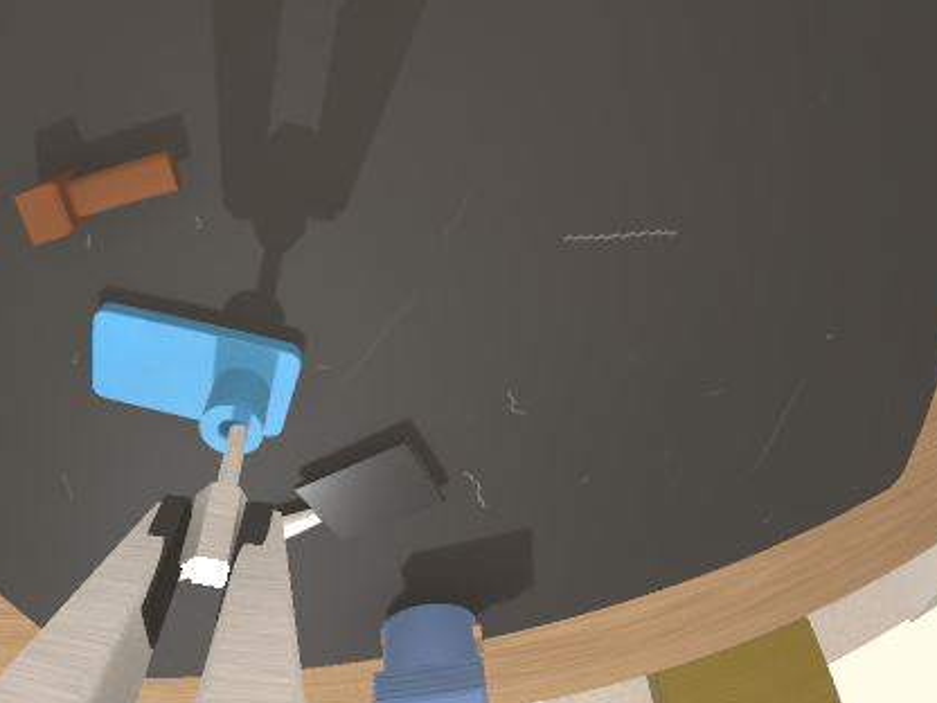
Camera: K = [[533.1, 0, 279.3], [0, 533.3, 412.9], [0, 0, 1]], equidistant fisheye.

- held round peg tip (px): (238, 431)
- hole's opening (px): (231, 430)
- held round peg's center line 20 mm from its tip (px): (226, 490)
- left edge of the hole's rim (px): (218, 427)
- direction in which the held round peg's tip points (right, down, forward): [0.08, -0.63, 0.78]
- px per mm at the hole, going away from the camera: 3.0
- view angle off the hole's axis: 42°
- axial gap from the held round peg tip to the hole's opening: 1 mm
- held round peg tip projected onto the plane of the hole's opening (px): (239, 428)
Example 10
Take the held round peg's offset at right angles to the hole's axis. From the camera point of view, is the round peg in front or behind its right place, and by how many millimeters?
In front, 1 mm
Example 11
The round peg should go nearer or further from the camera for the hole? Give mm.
Further, 1 mm.
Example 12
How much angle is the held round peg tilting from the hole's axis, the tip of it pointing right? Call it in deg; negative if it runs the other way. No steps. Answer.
-1
